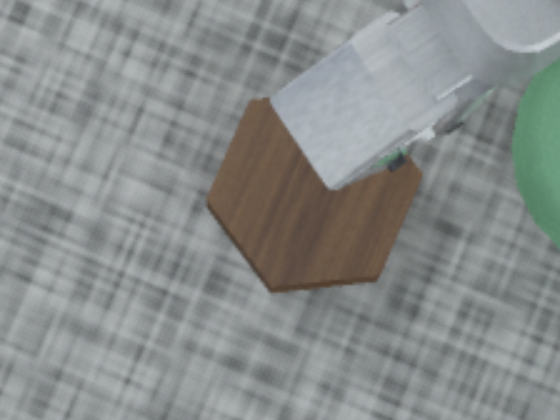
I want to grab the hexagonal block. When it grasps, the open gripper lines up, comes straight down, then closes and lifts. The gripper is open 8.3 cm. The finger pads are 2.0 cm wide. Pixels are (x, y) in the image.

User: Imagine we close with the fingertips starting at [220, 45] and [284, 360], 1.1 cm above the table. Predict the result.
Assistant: It's held firmly, and lifts cleanly.
